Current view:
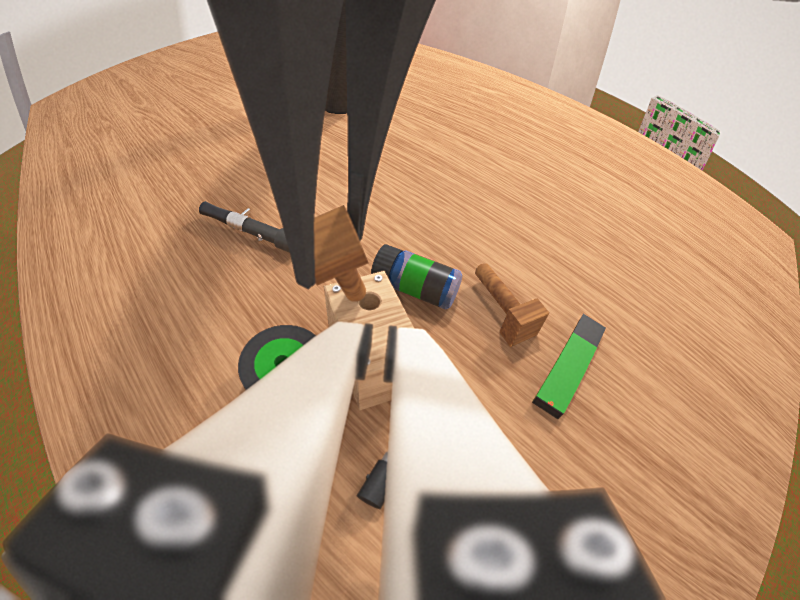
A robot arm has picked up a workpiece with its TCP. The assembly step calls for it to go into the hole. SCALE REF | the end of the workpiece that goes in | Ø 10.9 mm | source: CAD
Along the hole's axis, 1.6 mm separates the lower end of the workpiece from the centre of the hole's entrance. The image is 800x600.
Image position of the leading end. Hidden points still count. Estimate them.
(356, 292)

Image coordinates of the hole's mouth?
(369, 300)

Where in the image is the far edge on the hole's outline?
(369, 292)

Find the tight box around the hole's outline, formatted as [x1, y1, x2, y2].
[358, 292, 380, 309]

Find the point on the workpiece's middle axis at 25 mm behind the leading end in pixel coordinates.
(344, 271)

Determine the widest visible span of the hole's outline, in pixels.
22

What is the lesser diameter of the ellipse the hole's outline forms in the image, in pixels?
17

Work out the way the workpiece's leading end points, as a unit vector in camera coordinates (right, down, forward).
[0.11, 0.37, 0.92]

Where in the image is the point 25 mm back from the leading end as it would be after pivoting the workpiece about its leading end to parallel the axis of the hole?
(355, 257)

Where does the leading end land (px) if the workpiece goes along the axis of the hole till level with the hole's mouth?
(356, 294)

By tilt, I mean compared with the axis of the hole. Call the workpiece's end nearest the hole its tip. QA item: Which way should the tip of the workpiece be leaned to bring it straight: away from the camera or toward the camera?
The tip should be leaned 18.2° toward the camera.

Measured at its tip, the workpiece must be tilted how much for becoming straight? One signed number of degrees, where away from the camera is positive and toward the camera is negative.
-18.2°

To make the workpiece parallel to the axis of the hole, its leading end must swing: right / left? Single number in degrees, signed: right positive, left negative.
-11.2

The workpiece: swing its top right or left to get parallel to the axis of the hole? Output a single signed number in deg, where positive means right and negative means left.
11.2

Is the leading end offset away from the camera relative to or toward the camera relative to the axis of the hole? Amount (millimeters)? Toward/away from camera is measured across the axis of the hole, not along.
4 mm away

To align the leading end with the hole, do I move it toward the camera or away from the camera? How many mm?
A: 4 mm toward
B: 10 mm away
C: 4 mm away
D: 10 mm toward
A
